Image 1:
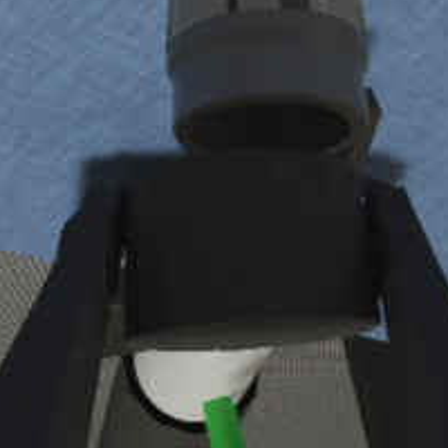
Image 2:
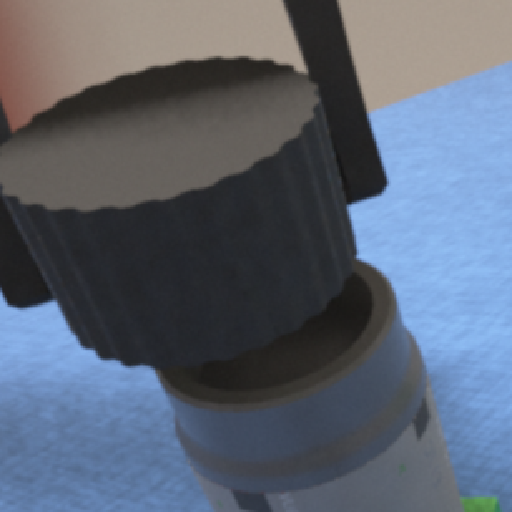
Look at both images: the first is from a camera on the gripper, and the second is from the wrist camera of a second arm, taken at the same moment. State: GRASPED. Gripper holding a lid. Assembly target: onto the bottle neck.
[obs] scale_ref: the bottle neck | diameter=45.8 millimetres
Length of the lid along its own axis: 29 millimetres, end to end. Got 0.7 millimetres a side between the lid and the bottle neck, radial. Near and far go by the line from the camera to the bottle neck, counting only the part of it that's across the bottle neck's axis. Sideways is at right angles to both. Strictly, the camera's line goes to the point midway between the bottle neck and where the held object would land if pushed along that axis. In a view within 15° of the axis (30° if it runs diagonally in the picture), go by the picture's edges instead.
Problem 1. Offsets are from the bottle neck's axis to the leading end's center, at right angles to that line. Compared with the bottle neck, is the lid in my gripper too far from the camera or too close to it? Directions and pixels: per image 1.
It's too close to the camera.
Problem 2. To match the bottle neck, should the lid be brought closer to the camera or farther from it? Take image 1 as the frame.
Farther
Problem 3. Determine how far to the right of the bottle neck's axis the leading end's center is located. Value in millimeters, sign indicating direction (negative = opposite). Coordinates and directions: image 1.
-7
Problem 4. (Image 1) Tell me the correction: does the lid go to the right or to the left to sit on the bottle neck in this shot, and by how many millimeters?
To the right, 7 millimeters
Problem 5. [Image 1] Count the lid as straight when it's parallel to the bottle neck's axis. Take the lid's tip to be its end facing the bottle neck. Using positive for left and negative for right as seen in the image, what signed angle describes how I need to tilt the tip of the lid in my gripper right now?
-2°
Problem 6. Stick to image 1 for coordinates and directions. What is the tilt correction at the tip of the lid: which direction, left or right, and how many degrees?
Right, 2°
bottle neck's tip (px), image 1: (271, 134)
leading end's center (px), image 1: (243, 186)
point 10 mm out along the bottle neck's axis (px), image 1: (273, 177)
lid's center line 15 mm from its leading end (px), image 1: (248, 259)
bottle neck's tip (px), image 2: (274, 320)
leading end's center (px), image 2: (215, 274)
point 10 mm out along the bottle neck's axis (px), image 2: (257, 278)
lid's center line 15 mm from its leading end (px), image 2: (188, 201)
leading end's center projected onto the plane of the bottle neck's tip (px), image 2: (237, 326)
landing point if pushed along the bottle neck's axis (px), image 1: (242, 132)
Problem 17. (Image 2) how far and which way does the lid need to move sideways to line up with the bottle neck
7 mm right
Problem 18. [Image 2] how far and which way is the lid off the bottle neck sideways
7 mm left
